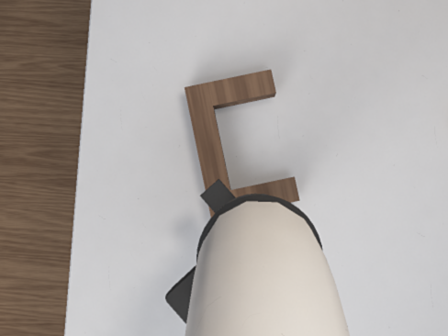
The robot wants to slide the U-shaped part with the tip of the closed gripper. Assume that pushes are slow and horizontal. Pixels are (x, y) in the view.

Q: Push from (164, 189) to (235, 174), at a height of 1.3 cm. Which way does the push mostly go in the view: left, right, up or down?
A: right

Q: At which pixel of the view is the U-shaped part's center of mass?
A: (231, 146)

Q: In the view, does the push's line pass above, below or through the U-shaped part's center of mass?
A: Below it

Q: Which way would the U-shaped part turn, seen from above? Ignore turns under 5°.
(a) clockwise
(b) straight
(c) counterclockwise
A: c
